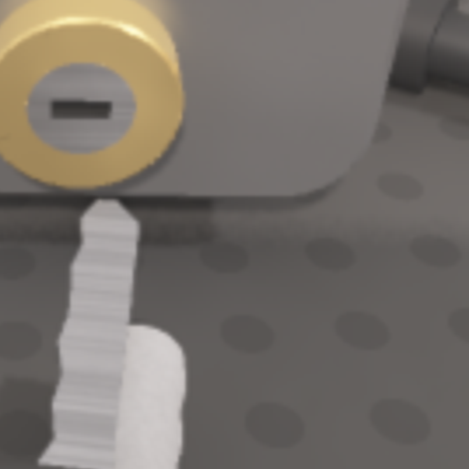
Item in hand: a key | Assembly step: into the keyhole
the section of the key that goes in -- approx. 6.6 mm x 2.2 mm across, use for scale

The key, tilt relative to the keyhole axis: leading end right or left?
Right
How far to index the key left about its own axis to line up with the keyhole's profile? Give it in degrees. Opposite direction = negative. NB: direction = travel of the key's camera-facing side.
-1
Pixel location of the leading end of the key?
(107, 209)
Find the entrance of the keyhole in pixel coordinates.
(81, 109)
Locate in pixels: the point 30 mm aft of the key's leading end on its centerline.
(71, 450)
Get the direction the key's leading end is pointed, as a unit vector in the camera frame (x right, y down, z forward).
[0.17, -0.62, 0.77]
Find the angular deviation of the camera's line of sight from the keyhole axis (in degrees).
33 degrees
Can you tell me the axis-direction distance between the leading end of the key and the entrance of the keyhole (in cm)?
1.96 cm
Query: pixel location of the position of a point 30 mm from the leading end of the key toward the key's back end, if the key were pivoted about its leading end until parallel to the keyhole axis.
(121, 452)
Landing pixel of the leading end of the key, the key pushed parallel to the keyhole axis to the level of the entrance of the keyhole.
(100, 102)
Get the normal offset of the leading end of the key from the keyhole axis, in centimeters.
0.24 cm
